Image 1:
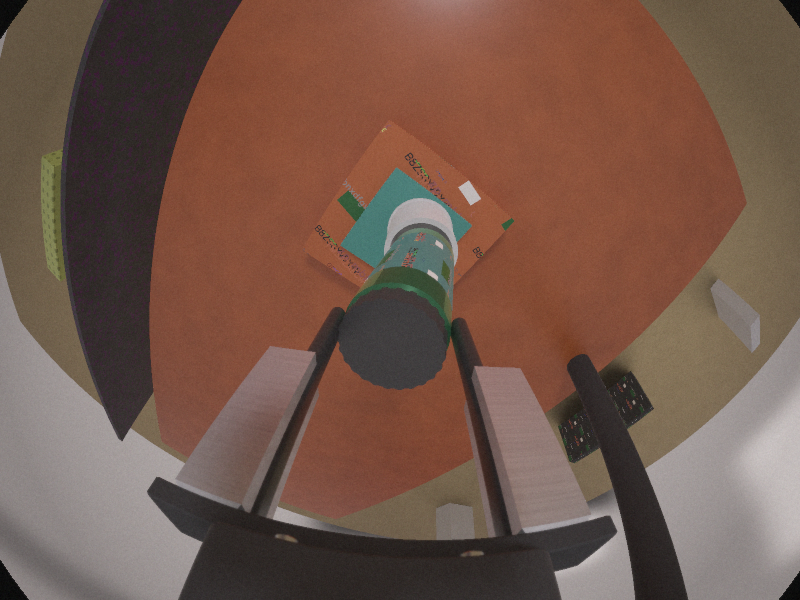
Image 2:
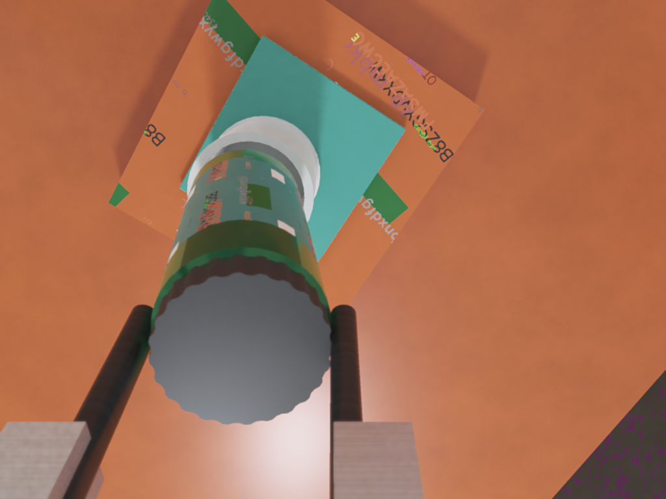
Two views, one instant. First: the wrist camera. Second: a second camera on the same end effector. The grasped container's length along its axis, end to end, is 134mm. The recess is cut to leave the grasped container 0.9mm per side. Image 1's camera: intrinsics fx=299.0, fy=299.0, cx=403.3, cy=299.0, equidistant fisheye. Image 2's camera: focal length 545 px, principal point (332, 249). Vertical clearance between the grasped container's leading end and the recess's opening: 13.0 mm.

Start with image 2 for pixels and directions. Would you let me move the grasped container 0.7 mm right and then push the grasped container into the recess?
No. Tilt the grasped container's rear end 8° left and 5° up in the image, pivoting on its leading end. Then make that move, and guide it straight in.
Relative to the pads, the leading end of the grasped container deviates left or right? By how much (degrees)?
Left, 8°
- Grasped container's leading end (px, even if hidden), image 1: (422, 258)
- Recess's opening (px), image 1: (421, 253)
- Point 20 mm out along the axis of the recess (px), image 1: (421, 262)
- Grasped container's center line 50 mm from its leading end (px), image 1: (414, 280)
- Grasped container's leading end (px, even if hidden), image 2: (245, 202)
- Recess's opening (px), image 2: (250, 195)
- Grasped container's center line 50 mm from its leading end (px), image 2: (245, 240)
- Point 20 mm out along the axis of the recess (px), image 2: (244, 204)
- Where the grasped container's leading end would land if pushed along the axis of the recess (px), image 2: (249, 196)
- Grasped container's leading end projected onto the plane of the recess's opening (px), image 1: (421, 252)
